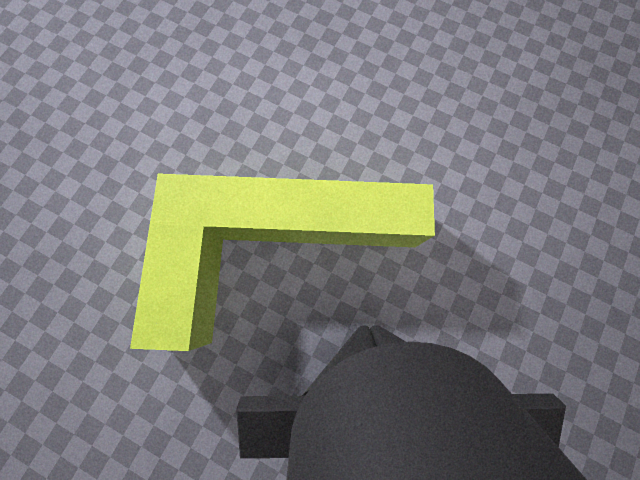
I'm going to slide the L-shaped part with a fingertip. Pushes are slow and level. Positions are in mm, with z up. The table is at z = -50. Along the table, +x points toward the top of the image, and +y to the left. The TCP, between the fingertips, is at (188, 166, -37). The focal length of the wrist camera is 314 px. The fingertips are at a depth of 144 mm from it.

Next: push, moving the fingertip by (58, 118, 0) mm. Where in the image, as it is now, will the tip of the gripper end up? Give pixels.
(127, 212)

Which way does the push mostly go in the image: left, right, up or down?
left

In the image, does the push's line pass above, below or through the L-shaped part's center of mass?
Below it

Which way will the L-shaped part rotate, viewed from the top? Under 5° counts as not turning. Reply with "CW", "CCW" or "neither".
CW
